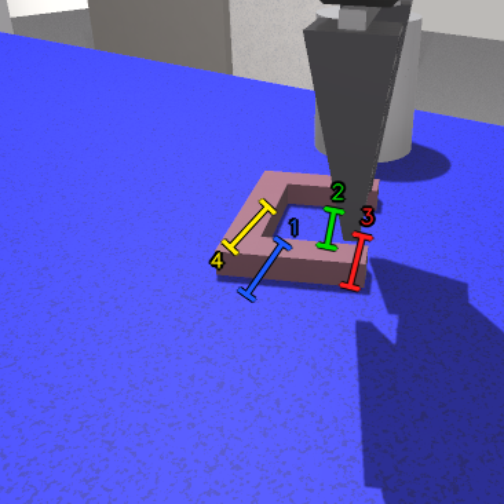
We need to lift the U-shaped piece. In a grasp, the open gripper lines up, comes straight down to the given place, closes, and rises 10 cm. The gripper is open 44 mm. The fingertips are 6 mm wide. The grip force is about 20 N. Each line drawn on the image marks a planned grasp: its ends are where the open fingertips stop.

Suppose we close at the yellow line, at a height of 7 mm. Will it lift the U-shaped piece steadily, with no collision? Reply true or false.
false
